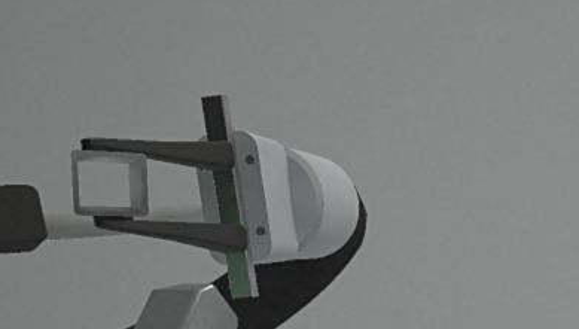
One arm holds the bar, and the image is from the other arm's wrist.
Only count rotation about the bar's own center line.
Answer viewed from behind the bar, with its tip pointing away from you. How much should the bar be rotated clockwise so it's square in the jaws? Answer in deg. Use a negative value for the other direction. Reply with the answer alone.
+6
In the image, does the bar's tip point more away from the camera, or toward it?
Toward
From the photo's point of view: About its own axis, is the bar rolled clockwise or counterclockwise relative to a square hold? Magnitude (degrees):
6 deg clockwise
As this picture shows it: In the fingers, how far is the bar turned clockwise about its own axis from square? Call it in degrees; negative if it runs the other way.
+6
